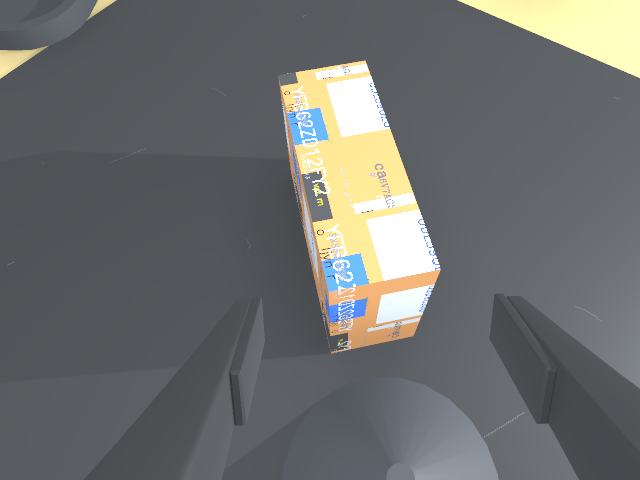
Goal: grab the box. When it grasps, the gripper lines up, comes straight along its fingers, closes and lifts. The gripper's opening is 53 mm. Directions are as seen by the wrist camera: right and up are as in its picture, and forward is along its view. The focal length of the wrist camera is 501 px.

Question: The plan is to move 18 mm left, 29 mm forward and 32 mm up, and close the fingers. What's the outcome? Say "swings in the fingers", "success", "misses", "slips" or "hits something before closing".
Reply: misses

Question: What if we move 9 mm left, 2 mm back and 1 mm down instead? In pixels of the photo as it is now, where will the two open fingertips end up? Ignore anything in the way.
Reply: [223, 327] and [455, 324]

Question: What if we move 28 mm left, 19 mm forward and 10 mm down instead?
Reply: [169, 345] and [363, 343]
